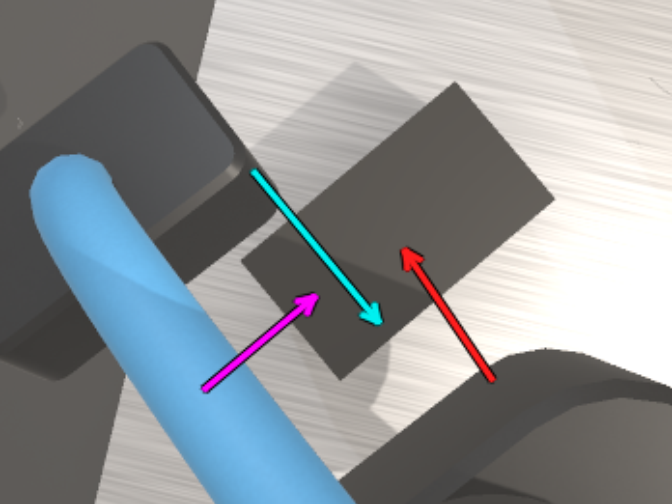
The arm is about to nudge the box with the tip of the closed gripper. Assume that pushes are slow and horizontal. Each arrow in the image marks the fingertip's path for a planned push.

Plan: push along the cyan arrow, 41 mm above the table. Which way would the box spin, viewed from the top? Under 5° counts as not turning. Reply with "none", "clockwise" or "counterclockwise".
counterclockwise
